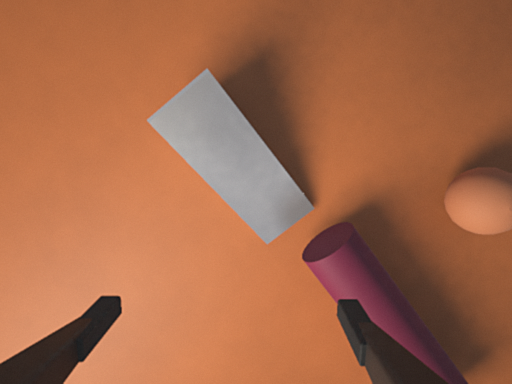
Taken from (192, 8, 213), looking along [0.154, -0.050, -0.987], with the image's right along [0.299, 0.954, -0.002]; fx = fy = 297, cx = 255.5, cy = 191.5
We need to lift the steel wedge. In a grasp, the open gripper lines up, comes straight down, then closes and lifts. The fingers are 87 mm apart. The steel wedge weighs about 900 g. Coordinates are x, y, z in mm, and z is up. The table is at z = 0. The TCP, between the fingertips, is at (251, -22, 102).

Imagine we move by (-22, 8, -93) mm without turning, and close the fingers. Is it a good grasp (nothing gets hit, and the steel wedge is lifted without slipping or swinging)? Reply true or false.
false
